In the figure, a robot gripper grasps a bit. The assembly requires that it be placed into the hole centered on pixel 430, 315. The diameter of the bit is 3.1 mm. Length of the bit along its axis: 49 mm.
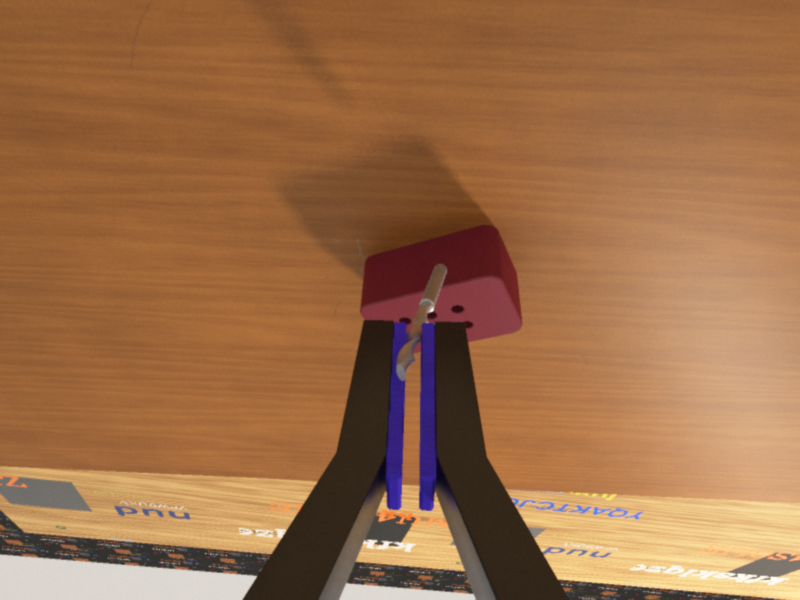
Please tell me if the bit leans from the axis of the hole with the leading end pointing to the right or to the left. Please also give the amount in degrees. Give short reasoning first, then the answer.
Leading end at [440, 269]
30 mm back along its center line: [420, 322]
If it were straight, that would be at [441, 380]
The difference has a component of 20.7 px to the left
At about 5.09 px/mm, that's 20.7 / 5.09 = 4.1 mm
Its tail end leans asin(4.1 / 30) = 8° that way, so its leading end points to the right
So: Right, 8 degrees
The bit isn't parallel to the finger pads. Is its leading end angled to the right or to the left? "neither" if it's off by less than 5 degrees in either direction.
Right
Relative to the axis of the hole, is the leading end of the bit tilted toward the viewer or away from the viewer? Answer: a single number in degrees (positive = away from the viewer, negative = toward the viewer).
29
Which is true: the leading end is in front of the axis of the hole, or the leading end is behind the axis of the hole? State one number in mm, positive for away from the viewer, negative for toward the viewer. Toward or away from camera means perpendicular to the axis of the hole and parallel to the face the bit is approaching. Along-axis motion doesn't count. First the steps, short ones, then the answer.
Leading end at [440, 269], hole at [430, 315]
Gap along the axis ≈ 2.7 mm
Pushed straight in, it lands at [440, 260]
Its miss has a component of 54.7 px toward the viewer
Scale that way ≈ 2.49 px/mm
Offset = 54.7 / 2.49 = 22.0 mm
So: -22.0
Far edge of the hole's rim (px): [430, 319]
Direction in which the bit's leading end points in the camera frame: [0.19, -0.38, 0.90]
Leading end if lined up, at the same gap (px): [430, 323]
